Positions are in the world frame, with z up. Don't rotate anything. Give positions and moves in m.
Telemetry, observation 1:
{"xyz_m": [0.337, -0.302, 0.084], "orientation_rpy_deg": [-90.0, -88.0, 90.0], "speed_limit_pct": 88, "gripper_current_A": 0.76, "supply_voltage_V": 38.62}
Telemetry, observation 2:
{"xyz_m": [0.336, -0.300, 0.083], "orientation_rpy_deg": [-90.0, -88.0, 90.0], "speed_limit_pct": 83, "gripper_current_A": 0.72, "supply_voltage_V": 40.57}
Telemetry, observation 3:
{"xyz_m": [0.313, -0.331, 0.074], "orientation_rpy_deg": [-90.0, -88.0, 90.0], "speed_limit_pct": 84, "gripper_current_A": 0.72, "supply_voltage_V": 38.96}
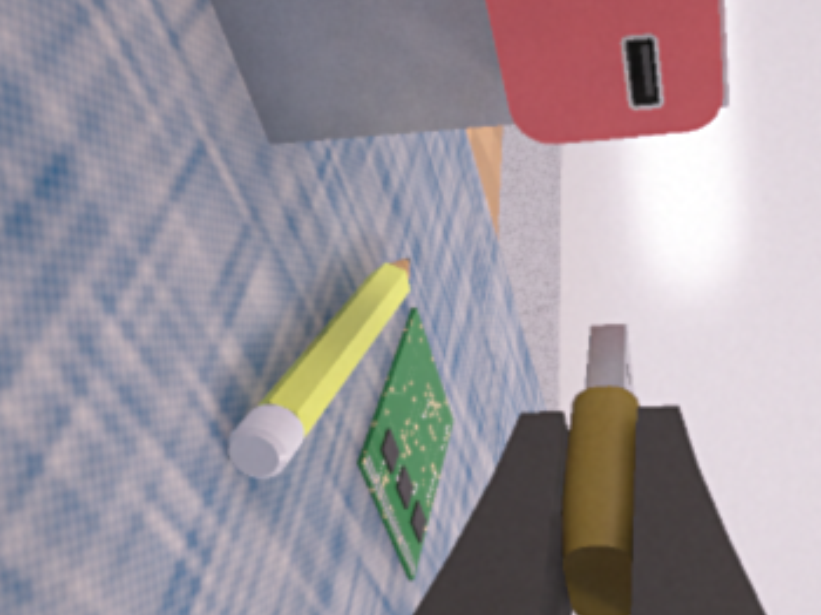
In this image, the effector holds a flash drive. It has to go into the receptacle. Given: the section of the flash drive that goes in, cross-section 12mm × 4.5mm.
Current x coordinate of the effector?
0.313
